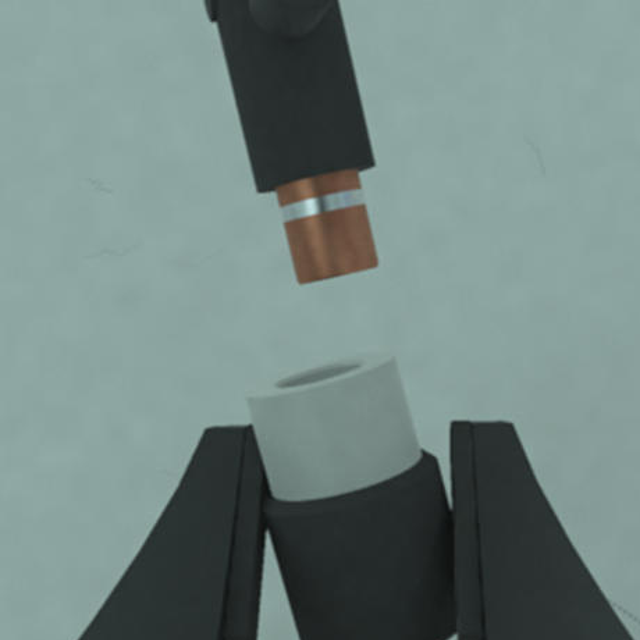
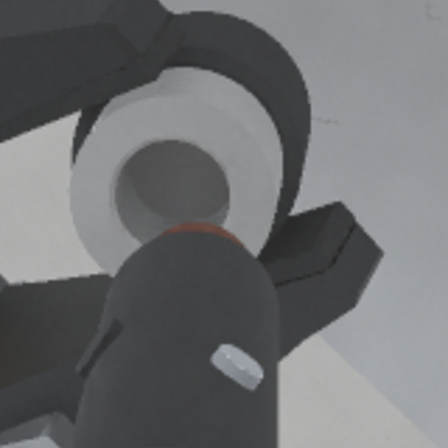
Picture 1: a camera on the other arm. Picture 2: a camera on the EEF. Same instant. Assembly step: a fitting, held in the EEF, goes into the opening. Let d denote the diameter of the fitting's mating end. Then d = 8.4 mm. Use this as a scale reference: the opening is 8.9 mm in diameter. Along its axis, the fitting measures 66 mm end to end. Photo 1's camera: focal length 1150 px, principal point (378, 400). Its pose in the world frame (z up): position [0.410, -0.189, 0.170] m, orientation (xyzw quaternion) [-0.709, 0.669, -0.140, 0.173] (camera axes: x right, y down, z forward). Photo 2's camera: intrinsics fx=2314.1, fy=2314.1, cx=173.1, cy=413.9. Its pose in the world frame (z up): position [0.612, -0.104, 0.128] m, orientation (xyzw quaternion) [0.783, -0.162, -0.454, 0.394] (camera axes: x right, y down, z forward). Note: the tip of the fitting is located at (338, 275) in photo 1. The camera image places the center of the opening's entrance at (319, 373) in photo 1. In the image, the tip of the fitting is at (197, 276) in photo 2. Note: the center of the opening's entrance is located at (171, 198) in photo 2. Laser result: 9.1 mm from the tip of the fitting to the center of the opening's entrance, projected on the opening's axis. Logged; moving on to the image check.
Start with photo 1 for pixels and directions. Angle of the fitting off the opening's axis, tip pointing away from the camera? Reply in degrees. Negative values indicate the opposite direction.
-3
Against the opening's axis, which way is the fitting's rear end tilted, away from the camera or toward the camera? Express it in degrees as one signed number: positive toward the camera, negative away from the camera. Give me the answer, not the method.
-3
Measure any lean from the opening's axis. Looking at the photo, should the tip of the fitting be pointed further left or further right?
It should be pointed further right.
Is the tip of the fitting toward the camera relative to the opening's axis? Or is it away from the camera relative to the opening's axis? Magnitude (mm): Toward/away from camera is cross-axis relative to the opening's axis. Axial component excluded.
0.5 mm toward
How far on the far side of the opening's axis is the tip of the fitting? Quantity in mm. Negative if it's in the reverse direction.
-0.5
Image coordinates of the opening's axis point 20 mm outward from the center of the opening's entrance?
(266, 179)
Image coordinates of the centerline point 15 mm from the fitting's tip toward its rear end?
(304, 125)
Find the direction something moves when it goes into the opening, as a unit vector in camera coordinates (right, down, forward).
[0.25, 0.95, 0.18]
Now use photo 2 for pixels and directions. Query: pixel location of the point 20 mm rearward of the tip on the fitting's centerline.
(186, 361)
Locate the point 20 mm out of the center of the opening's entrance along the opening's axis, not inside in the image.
(141, 272)
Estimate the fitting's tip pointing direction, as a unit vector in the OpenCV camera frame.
[0.05, -0.33, 0.94]
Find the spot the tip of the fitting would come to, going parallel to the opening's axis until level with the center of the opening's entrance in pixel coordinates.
(208, 242)
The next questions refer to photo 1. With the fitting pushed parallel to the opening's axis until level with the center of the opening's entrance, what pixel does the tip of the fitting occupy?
(362, 363)
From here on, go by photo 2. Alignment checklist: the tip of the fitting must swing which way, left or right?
right
